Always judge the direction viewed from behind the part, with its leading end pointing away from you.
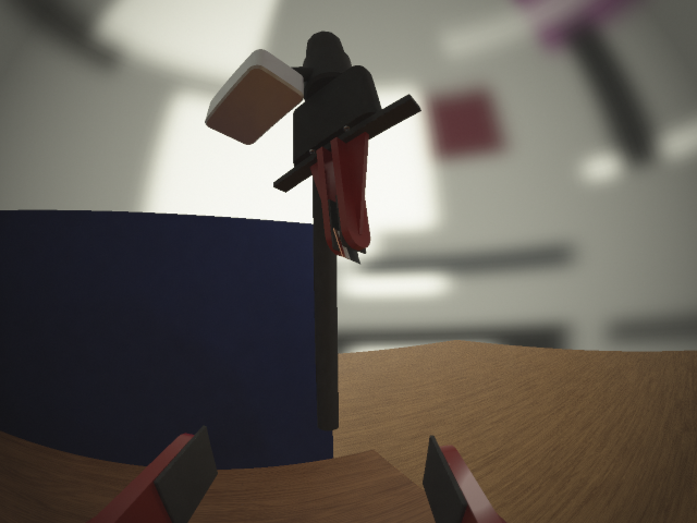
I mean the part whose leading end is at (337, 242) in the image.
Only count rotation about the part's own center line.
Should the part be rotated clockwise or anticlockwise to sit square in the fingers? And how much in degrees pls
anticlockwise, 8 degrees

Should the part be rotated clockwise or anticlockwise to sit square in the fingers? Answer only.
anticlockwise
